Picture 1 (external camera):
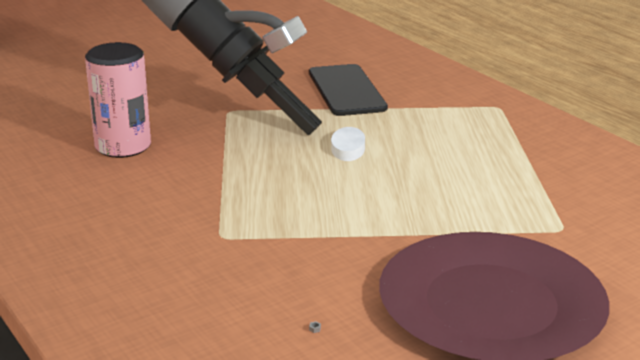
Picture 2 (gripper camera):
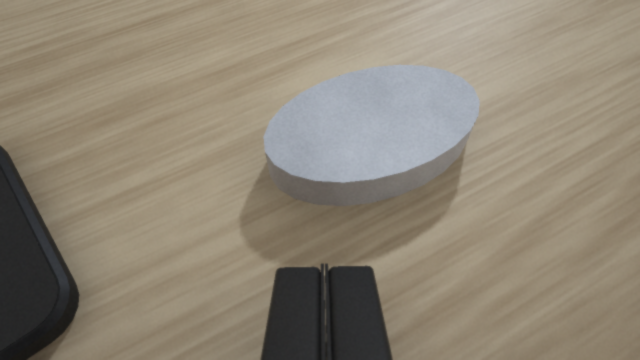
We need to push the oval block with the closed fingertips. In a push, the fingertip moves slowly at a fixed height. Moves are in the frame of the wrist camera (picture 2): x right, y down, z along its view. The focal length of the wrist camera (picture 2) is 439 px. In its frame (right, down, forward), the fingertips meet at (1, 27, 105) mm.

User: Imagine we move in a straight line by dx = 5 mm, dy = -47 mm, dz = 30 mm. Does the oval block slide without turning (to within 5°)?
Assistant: No.
